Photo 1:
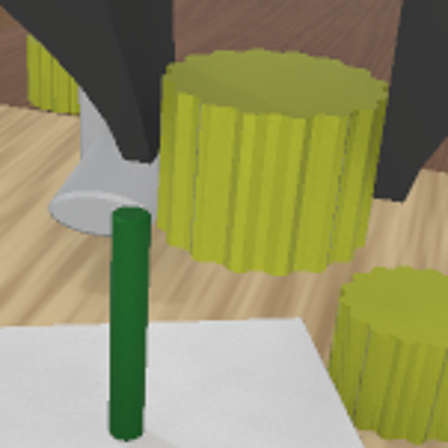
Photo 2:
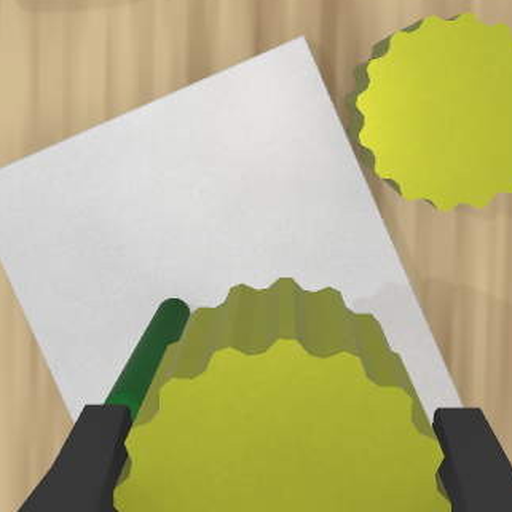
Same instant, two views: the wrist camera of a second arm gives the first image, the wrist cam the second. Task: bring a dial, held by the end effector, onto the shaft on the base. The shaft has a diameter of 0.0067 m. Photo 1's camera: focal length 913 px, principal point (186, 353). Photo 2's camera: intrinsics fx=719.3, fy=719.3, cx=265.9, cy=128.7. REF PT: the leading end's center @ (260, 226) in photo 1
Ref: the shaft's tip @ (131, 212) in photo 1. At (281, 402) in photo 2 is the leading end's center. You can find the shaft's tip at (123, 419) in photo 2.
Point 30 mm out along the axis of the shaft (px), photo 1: (135, 24)
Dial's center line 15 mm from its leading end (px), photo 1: (270, 137)
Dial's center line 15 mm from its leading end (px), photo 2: (281, 460)
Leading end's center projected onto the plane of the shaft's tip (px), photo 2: (281, 402)
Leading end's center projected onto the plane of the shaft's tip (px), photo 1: (260, 227)
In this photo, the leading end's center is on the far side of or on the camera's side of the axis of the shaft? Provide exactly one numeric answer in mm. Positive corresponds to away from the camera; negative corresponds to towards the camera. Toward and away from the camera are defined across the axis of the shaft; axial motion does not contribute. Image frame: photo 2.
-7
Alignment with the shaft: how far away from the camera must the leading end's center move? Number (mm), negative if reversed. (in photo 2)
7
